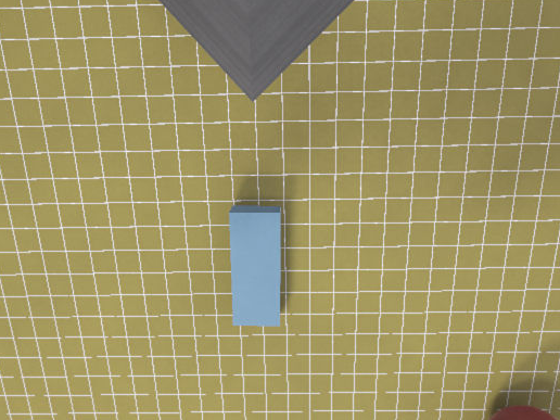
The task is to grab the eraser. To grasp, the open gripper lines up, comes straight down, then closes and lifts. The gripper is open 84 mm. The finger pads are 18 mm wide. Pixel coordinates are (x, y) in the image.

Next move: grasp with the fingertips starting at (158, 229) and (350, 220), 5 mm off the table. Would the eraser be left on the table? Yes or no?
No
